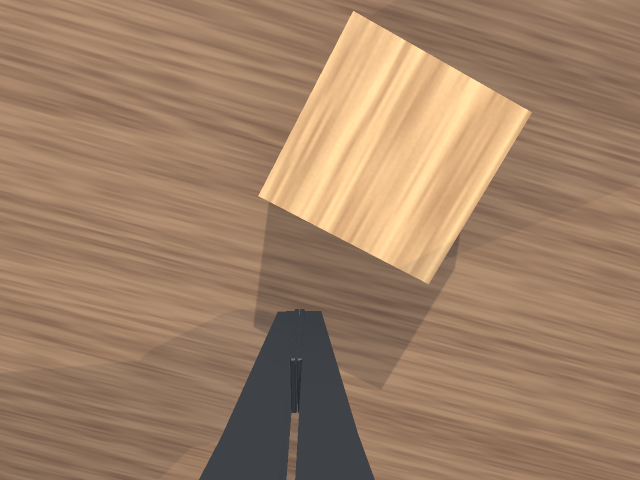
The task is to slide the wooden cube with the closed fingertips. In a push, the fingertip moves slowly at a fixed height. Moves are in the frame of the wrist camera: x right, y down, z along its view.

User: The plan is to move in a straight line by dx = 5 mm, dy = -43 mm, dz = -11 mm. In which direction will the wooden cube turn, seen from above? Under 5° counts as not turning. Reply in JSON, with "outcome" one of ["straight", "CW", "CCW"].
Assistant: {"outcome": "CW"}
